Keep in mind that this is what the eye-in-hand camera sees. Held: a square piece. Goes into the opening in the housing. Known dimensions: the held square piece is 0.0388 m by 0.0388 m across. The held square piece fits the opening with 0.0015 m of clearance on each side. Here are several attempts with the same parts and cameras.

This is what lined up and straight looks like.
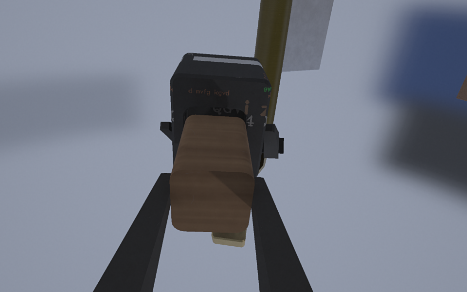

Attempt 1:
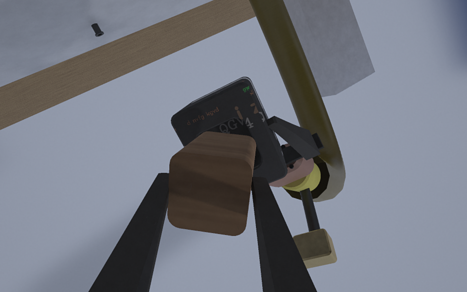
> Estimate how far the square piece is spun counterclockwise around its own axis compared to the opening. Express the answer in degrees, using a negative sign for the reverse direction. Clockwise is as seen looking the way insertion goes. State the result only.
-31
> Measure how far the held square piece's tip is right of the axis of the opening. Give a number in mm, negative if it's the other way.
0.2
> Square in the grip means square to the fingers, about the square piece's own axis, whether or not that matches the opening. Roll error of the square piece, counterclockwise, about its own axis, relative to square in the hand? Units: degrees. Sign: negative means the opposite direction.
-2
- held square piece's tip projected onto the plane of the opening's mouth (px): (228, 151)

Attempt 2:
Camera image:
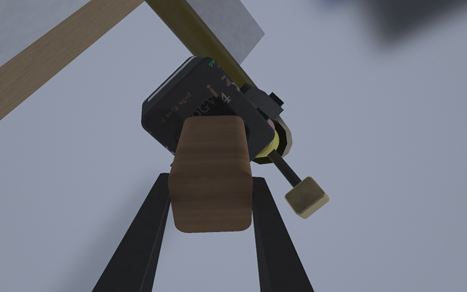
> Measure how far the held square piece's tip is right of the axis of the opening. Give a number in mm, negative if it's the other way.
-1.7
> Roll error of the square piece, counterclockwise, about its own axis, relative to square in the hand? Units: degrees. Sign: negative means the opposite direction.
5
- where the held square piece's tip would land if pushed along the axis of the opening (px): (211, 138)

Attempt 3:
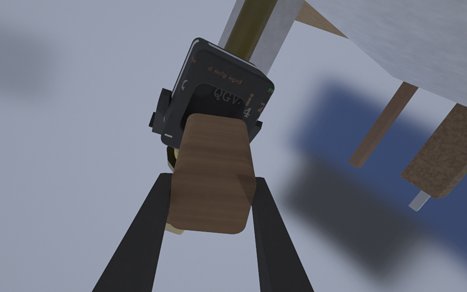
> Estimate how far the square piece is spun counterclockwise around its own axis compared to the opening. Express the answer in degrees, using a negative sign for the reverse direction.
17
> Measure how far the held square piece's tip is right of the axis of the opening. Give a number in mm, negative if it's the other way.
-3.6
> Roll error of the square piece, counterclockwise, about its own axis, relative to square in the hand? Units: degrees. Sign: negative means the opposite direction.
-5
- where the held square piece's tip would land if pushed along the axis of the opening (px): (210, 122)
